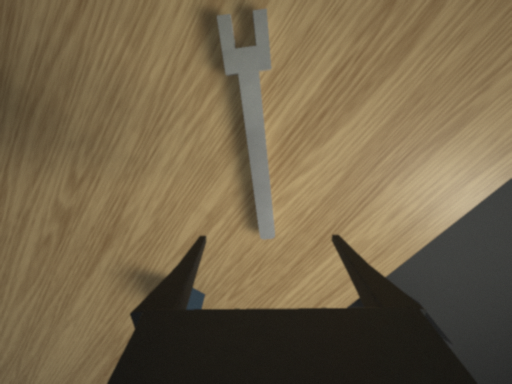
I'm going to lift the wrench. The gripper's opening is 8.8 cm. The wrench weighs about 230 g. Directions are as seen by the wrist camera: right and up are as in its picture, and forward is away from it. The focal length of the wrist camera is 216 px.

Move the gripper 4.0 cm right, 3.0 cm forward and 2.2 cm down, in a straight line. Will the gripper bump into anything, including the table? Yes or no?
No

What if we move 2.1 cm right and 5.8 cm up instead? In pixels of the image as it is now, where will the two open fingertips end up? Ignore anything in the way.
(237, 154) and (362, 154)

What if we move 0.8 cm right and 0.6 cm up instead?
(217, 229) and (342, 228)

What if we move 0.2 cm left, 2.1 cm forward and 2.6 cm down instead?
(210, 265) and (320, 264)

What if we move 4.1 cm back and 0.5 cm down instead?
(188, 265) and (359, 263)
